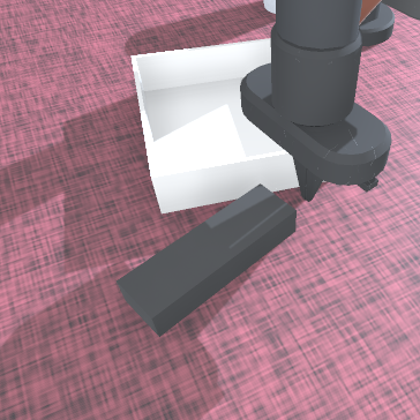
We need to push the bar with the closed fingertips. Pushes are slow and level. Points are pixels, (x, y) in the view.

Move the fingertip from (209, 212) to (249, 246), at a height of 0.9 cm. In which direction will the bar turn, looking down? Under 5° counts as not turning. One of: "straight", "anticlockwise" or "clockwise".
clockwise
